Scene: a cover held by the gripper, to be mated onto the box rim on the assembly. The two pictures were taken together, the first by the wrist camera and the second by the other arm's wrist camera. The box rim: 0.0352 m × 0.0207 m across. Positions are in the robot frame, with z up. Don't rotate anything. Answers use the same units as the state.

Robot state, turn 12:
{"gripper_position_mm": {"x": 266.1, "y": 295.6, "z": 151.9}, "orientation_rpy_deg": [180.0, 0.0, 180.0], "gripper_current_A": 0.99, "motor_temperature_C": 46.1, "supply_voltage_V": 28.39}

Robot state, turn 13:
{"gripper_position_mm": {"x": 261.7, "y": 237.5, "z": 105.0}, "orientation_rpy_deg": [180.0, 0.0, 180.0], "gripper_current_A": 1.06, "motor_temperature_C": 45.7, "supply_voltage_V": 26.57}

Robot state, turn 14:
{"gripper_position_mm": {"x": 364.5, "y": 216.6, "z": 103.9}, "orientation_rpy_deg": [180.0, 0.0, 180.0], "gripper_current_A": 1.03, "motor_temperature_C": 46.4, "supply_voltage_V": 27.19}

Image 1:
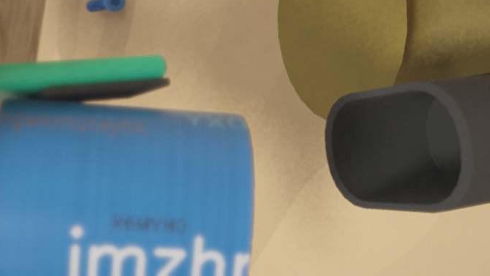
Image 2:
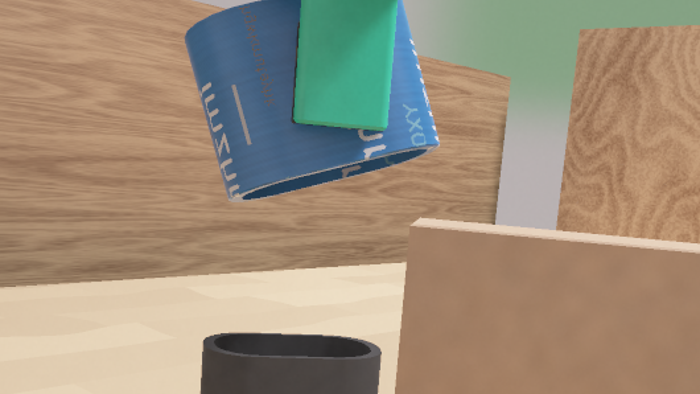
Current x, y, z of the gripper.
{"x": 364.5, "y": 216.6, "z": 103.9}

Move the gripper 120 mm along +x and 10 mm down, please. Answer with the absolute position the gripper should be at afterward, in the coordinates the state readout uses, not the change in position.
{"x": 484.5, "y": 216.6, "z": 93.9}

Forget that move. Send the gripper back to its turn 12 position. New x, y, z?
{"x": 266.1, "y": 295.6, "z": 151.9}
